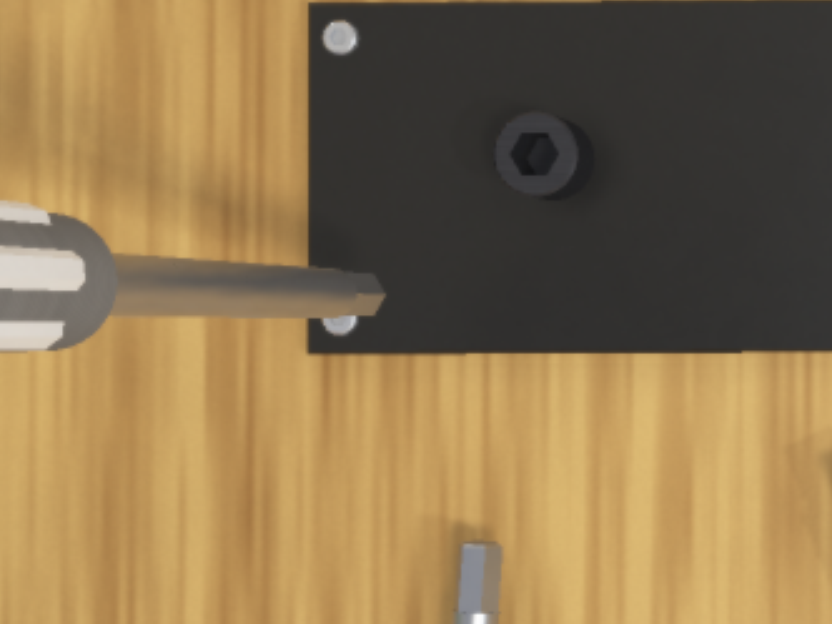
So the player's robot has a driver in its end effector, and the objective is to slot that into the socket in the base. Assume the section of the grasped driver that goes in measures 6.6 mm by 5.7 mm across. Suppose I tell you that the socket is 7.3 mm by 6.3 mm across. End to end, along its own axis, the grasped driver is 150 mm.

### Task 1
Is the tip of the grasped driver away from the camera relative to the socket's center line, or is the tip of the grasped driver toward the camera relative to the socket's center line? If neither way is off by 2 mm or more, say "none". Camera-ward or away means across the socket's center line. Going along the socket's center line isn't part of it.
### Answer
away
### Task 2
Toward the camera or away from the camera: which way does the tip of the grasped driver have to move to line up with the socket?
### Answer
toward
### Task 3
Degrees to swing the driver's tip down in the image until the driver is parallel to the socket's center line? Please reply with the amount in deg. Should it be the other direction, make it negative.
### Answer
0
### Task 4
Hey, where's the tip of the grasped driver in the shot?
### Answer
(363, 294)
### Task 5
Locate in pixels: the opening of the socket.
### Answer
(534, 154)
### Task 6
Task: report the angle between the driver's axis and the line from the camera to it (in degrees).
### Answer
22°
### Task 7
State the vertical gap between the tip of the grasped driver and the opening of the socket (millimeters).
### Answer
17 mm
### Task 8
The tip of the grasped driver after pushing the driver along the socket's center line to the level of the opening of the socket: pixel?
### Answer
(412, 296)
